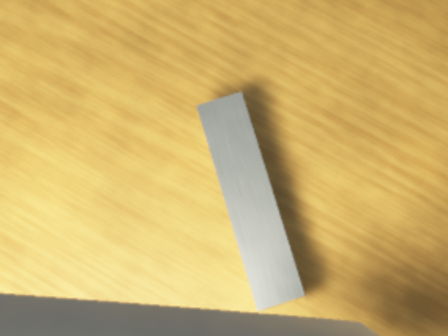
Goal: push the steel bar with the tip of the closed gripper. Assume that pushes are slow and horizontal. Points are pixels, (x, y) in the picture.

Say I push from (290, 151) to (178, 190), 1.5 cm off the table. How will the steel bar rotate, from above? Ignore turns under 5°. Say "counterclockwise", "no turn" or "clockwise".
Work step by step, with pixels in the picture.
In the picture, it goes mostly left.
The center of mass is at (251, 201).
The push's line passes above the center of mass.
Pushing left, above the center of mass, turns it counterclockwise.
Answer: counterclockwise
